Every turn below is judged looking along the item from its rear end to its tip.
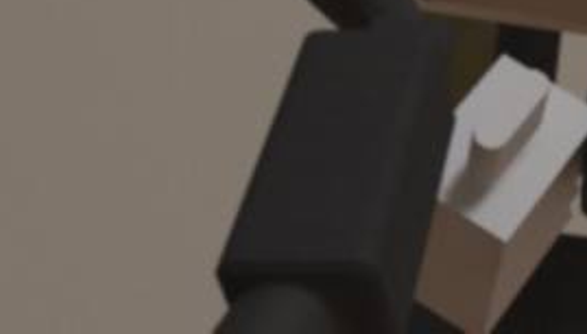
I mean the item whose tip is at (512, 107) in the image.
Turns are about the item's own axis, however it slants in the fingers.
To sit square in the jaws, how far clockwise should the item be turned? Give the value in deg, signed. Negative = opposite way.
26
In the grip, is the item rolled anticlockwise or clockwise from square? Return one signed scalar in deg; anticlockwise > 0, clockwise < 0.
26
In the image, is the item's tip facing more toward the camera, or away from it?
toward
